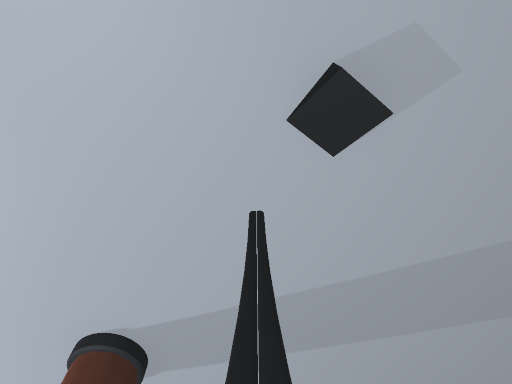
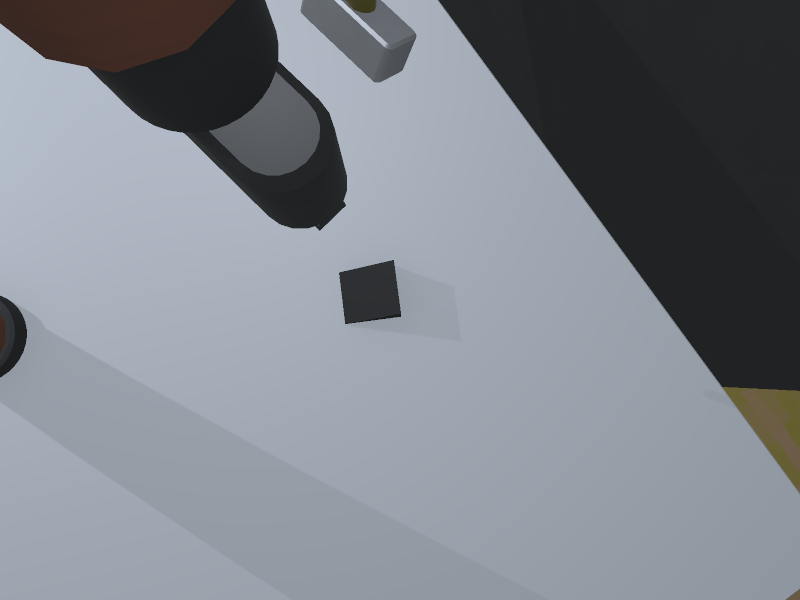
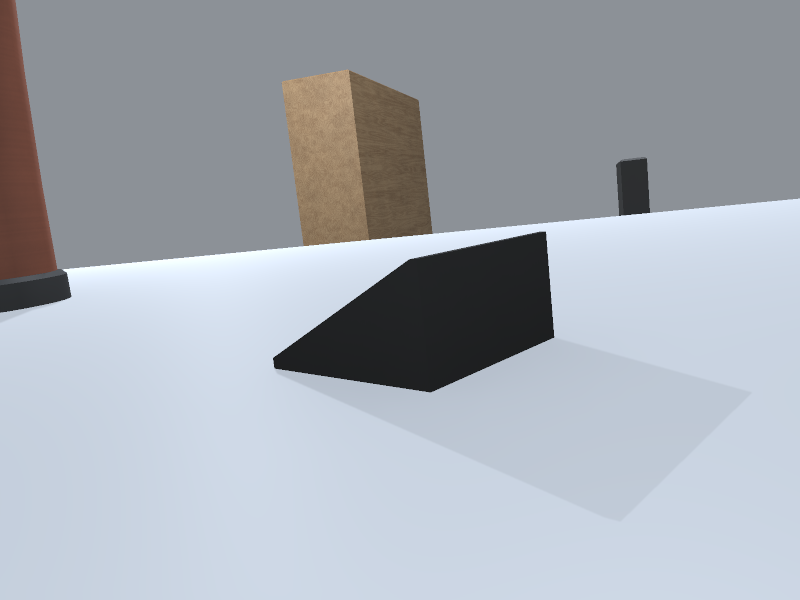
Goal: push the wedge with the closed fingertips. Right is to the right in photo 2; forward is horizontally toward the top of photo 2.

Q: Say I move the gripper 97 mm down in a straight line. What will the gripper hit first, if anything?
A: Nothing
